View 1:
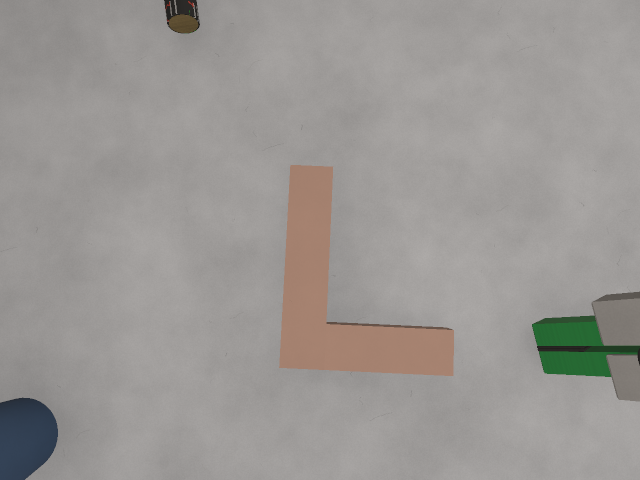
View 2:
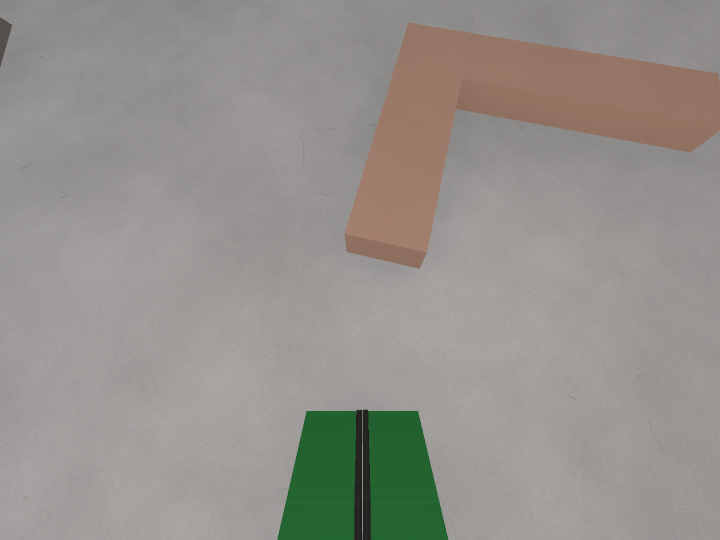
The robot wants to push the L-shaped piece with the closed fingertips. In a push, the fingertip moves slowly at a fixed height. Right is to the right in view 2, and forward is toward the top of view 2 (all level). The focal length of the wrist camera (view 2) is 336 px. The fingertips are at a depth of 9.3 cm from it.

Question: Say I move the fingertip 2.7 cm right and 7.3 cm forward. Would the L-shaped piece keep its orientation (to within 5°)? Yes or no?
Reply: Yes

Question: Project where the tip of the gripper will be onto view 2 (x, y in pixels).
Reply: (439, 203)

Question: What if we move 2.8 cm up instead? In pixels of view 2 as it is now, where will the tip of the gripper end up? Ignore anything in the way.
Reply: (362, 448)
